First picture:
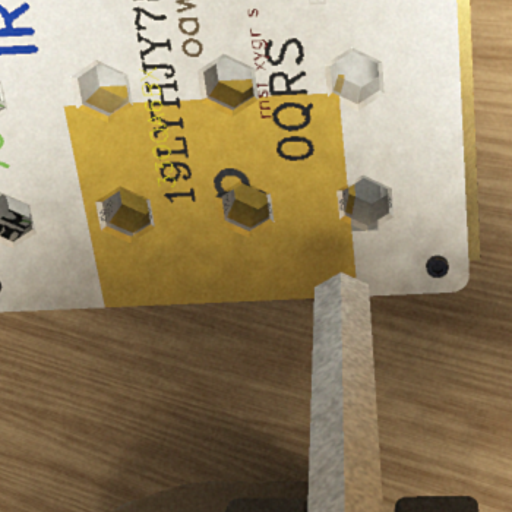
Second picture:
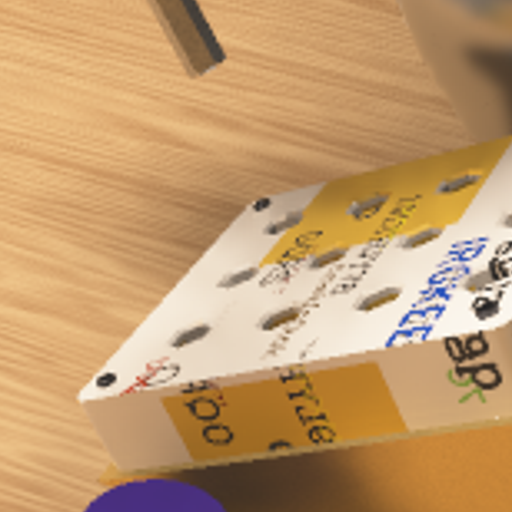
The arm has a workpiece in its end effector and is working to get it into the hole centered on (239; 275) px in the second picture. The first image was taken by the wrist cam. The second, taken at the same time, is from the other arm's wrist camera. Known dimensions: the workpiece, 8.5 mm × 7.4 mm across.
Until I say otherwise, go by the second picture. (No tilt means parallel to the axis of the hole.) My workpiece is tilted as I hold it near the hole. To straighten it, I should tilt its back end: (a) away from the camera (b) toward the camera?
b
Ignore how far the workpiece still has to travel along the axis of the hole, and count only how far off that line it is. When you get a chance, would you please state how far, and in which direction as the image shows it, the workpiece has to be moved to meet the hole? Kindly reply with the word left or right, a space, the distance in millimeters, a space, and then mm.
left 12.2 mm
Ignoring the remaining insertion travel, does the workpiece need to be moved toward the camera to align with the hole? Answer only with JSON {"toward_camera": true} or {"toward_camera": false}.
{"toward_camera": true}
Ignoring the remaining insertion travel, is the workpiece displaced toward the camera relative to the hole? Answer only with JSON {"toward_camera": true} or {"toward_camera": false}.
{"toward_camera": false}
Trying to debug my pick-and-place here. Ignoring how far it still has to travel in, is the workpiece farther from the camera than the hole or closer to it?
Farther
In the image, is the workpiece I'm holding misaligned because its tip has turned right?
Yes
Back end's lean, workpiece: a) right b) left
b
